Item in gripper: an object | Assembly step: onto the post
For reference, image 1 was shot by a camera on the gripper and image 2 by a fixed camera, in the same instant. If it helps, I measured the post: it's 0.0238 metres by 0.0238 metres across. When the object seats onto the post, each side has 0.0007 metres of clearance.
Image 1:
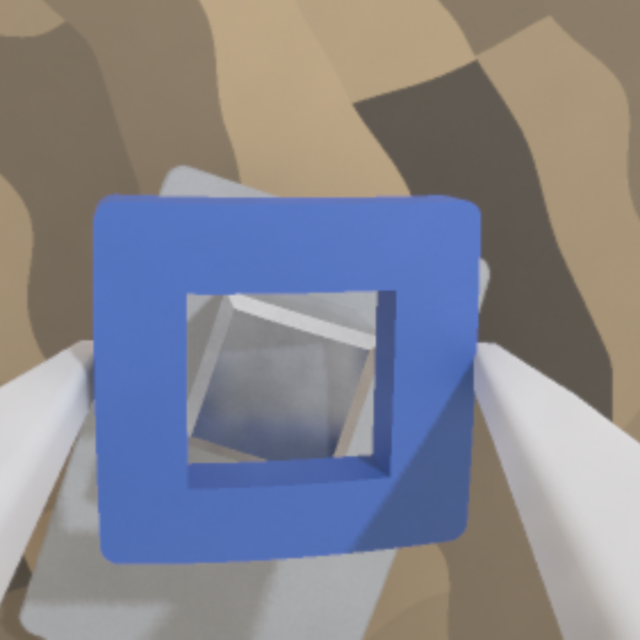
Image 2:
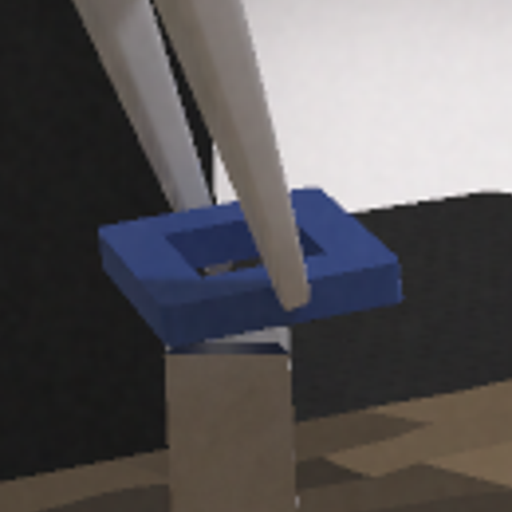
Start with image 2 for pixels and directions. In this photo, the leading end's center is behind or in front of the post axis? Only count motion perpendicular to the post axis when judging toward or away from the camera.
Behind
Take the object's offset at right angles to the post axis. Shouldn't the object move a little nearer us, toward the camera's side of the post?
Yes
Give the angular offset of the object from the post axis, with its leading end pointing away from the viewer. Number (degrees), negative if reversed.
11
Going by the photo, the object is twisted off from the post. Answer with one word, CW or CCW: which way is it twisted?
CCW
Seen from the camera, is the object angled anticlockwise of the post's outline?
Yes
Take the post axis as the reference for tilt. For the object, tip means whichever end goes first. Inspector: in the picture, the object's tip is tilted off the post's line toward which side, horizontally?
Right
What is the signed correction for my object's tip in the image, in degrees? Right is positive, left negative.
-4°
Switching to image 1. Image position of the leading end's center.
[280, 373]
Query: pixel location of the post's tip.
[280, 394]
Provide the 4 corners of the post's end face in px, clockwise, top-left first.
[234, 308], [369, 350], [326, 476], [191, 436]
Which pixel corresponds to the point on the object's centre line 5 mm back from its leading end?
[287, 384]
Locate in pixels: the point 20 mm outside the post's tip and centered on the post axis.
[283, 426]
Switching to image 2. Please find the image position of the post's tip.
[227, 331]
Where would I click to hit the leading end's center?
[248, 283]
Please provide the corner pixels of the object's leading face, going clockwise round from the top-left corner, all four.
[100, 266], [322, 223], [406, 302], [167, 349]
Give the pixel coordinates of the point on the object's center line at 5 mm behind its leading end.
[245, 260]
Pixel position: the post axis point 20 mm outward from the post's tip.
[222, 230]
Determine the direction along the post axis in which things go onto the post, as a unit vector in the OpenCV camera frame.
[0.05, 1.00, 0.03]
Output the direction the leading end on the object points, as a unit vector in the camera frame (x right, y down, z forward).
[0.16, 0.97, 0.20]
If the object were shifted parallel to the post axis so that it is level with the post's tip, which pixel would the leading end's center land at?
[250, 329]
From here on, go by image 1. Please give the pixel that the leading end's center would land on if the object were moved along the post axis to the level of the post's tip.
[279, 362]
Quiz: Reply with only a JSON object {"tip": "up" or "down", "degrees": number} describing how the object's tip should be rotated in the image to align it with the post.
{"tip": "down", "degrees": 7}
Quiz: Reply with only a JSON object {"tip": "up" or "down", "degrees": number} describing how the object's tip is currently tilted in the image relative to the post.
{"tip": "up", "degrees": 7}
